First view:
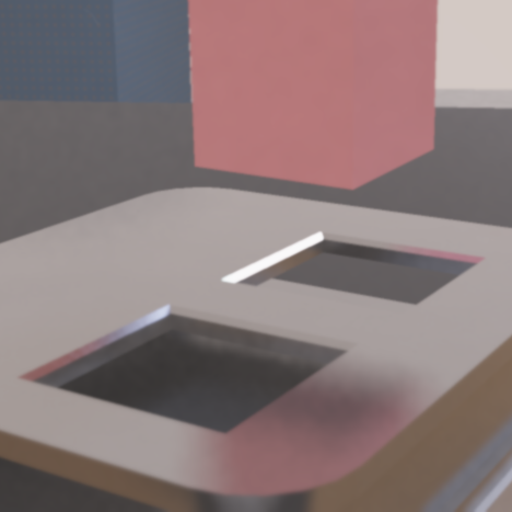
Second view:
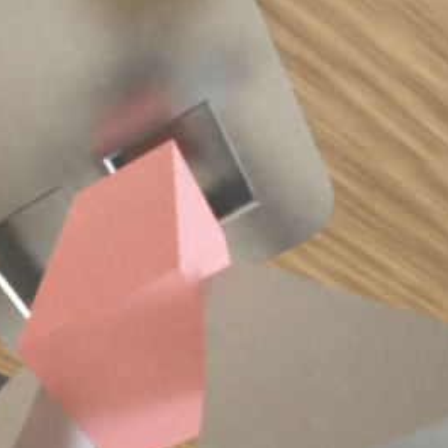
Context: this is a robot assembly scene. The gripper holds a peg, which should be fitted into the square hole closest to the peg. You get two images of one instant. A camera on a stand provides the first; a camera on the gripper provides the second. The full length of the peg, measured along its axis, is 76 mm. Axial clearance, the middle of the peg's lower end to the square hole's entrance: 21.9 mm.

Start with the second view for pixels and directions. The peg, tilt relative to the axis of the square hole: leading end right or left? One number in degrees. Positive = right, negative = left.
1
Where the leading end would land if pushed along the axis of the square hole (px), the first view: [317, 281]
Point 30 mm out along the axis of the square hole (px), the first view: [359, 101]
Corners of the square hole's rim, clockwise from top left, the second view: [108, 160], [207, 103], [256, 202], [163, 252]
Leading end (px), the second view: [151, 214]
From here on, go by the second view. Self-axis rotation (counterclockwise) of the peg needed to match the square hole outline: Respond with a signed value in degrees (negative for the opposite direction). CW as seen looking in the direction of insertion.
0
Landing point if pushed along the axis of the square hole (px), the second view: [150, 191]
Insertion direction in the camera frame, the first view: [0.01, 0.96, 0.29]
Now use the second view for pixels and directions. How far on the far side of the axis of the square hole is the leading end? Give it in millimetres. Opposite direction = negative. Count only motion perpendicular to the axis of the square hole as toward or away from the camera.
1.7
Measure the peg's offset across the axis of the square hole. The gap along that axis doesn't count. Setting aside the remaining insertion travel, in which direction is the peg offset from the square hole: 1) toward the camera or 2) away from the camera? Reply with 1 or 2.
2
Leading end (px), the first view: [317, 157]
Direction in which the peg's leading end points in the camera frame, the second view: [-0.02, -0.52, 0.85]
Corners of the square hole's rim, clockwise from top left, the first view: [229, 279], [322, 234], [479, 258], [400, 310]
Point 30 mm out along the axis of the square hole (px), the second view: [190, 214]
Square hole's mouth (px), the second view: [184, 182]
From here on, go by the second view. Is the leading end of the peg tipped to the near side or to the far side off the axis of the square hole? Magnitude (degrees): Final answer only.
Near side, 2°
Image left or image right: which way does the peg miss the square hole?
Image left
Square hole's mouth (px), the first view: [357, 268]
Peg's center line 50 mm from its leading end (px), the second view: [147, 303]
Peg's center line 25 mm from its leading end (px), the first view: [316, 5]
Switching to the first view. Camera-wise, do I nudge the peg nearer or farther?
farther
